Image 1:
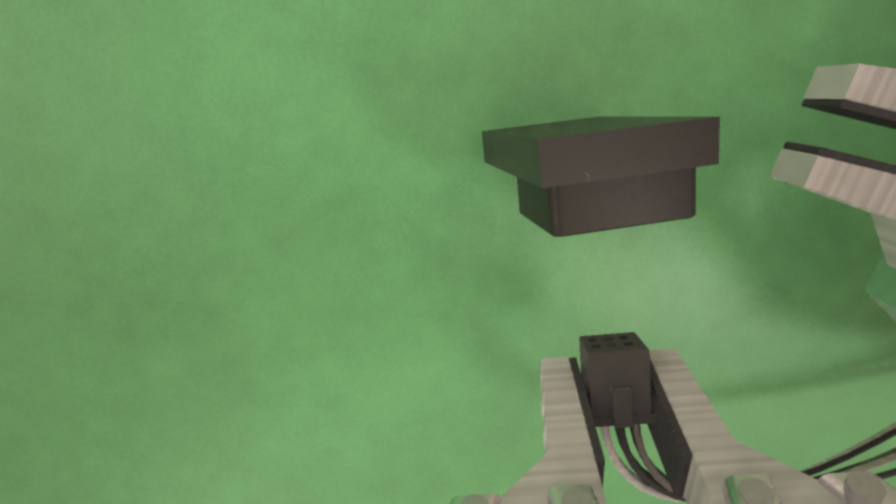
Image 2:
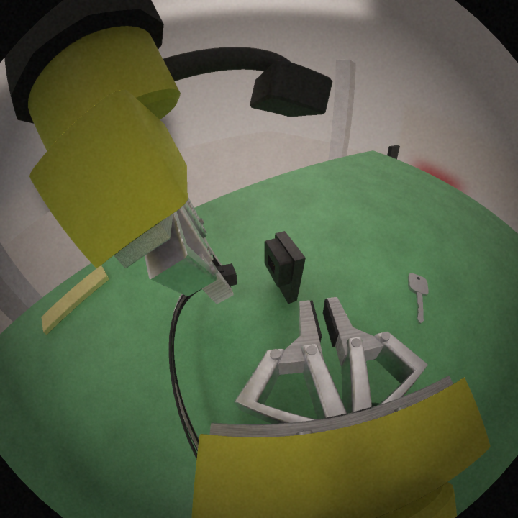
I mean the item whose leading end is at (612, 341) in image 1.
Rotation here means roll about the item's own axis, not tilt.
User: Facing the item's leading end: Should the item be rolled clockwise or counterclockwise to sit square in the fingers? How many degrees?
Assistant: 0°
